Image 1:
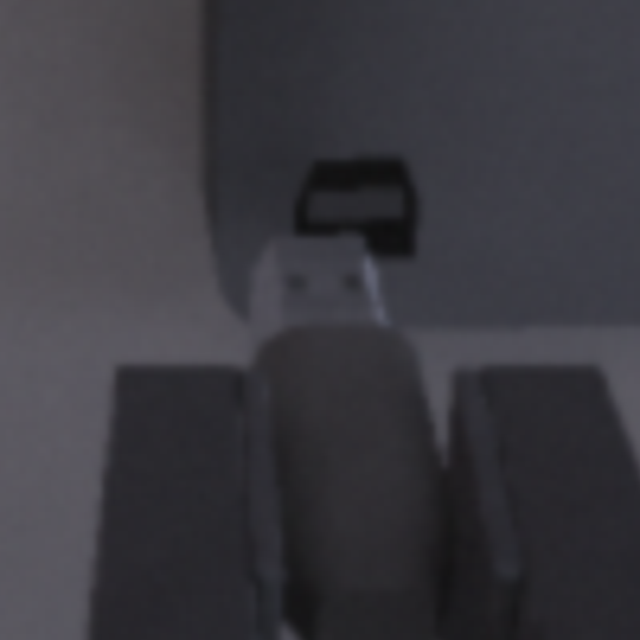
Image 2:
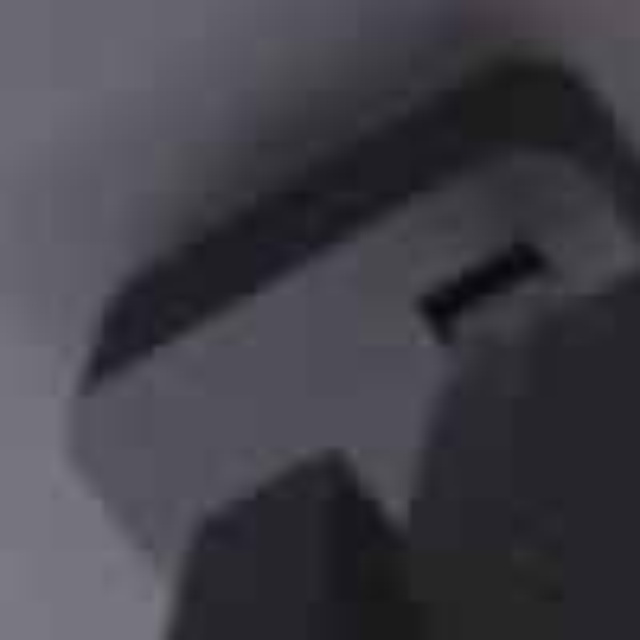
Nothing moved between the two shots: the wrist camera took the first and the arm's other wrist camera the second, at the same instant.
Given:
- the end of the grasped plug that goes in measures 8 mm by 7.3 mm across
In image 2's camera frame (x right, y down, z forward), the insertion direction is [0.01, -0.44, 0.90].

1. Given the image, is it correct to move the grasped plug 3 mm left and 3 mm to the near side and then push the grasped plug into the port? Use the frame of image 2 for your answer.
Not yet. That move goes the wrong way. Tilt the grasped plug's back end 3° right and 5° to the far side, pivoting on its tip. Shift the grasped plug 3 mm left and 3 mm to the far side. Then push it straight in.
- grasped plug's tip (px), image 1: (312, 280)
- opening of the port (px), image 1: (357, 210)
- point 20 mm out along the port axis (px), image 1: (397, 354)
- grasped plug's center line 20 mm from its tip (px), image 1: (346, 469)
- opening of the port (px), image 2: (504, 316)
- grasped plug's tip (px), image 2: (550, 343)
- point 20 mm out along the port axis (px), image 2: (499, 495)
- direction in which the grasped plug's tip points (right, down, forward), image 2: [0.06, -0.35, 0.93]
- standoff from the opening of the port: 8 mm
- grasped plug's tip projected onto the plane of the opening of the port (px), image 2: (550, 274)
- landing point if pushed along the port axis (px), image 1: (299, 223)
